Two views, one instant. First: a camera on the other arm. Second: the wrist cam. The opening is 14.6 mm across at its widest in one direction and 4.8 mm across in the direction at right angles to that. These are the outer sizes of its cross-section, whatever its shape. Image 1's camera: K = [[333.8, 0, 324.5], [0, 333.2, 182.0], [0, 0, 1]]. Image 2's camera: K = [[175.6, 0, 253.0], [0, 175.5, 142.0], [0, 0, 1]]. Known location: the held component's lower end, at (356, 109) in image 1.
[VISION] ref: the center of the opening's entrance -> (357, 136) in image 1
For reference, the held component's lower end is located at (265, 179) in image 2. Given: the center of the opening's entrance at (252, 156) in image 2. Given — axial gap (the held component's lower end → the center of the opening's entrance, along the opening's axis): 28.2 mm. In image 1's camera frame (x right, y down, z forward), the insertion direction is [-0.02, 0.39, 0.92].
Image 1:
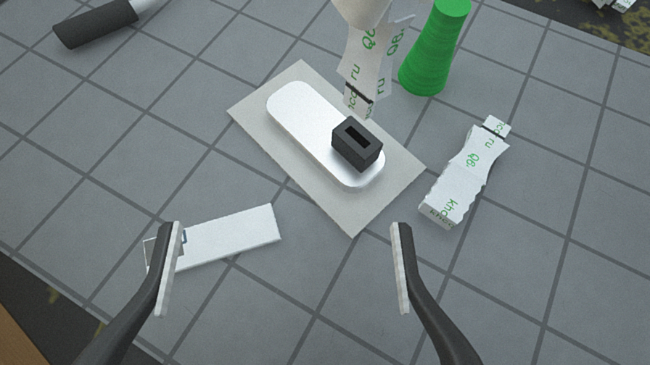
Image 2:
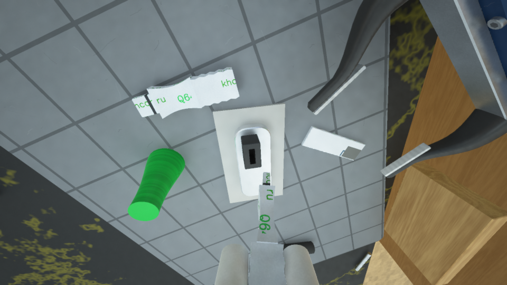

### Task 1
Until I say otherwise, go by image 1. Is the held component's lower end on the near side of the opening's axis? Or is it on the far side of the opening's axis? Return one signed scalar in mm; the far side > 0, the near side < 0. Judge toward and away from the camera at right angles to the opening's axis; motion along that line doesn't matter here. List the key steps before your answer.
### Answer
Image 1: tip at (356, 109), opening at (357, 136)
Image 2: tip at (265, 179), opening at (252, 156)
Let g be the gap along the axis, d the offset away from image 1's camera, and s the offset to the right in image 1
s ≈ -2.7 mm
In image 1 it looks 11.0 mm out along the axis: 0.52 g + 0.85 d + 0.01 s = 11.0
In image 2 it looks 5.1 mm across the axis (right is positive): -0.89 d - 0.46 s = 5.1
Solving: g = 28.3 mm, d = -4.3 mm
Final answer: -4.3
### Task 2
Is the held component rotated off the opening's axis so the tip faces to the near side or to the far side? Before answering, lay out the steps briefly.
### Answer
If it were straight, the held component would be seen about 36° from end-on
It's seen about 50° from end-on
Its back end leans 50 - 36 = 14° to the far side, so its tip points to the near side
Final answer: Near side
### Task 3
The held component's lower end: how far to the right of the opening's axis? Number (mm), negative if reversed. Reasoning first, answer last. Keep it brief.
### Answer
Tip at (356, 109), opening at (357, 136)
Gap along the axis ≈ 28.2 mm
Pushed straight in, it lands at (350, 143)
Its miss has a component of 5.4 px left
Scale that way ≈ 2.0 px/mm
Offset = 5.4 / 2.0 = 2.7 mm
Final answer: -2.7
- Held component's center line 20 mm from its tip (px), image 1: (365, 68)
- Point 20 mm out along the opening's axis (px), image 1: (362, 114)
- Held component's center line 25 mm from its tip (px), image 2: (265, 214)
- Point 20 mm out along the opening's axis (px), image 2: (256, 172)
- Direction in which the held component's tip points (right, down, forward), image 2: [0.06, -0.61, 0.79]
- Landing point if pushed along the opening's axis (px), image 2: (258, 155)
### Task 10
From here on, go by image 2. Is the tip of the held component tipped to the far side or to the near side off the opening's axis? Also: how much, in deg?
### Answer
5 deg to the near side
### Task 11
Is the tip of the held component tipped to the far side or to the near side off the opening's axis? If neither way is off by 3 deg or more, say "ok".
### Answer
Near side
